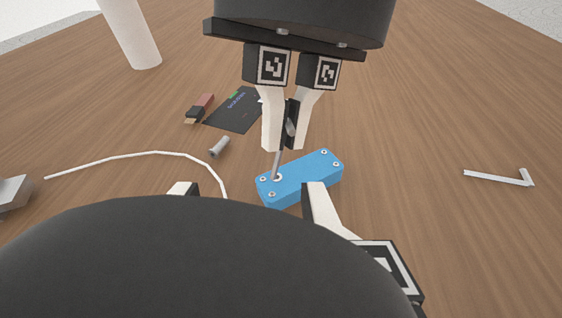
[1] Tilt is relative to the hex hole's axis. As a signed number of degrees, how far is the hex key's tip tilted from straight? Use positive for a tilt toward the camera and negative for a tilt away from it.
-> +12°

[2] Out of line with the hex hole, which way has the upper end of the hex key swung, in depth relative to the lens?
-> Away from the lens

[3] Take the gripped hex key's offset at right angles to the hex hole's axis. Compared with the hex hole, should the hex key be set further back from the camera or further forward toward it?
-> Further back

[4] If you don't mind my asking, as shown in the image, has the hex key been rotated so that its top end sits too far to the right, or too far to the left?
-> Its top end sits 17° too far to the right.

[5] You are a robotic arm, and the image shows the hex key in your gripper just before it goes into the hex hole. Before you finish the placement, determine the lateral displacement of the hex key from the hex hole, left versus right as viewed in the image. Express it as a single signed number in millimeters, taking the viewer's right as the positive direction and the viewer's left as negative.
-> -3 mm

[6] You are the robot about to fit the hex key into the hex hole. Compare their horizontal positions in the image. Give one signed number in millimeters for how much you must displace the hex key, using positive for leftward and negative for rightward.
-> -3 mm

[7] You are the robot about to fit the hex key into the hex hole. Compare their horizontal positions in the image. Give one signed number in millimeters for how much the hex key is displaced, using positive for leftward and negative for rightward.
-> +3 mm
